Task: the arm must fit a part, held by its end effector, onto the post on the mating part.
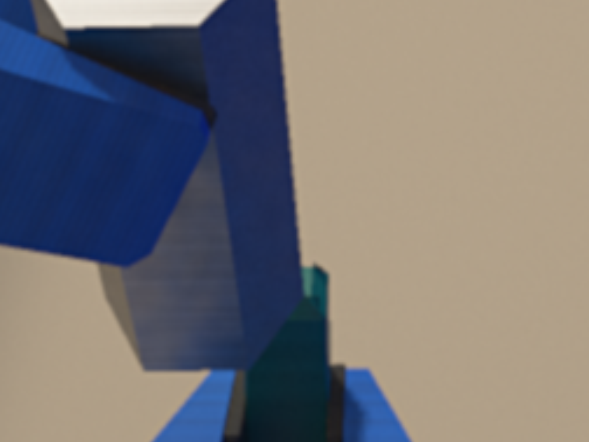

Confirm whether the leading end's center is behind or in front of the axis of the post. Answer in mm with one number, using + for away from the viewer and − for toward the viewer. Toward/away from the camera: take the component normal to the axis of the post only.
-6.6

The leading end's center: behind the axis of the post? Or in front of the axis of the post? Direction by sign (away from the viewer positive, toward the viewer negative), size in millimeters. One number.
-6.6

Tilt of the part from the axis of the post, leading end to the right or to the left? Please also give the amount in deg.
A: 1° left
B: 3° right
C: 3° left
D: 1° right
B

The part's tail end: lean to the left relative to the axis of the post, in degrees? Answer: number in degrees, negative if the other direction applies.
3

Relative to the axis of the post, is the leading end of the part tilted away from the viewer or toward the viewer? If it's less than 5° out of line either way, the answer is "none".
away
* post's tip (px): [286, 281]
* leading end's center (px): [205, 298]
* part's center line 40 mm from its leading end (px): [157, 16]
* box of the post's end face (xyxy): [248, 261, 321, 301]
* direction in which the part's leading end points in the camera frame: [0.02, 0.76, 0.65]
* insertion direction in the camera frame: [0.00, 0.93, 0.38]
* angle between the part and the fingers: 63°
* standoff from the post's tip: 3.0 mm
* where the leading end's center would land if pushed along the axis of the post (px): [206, 321]
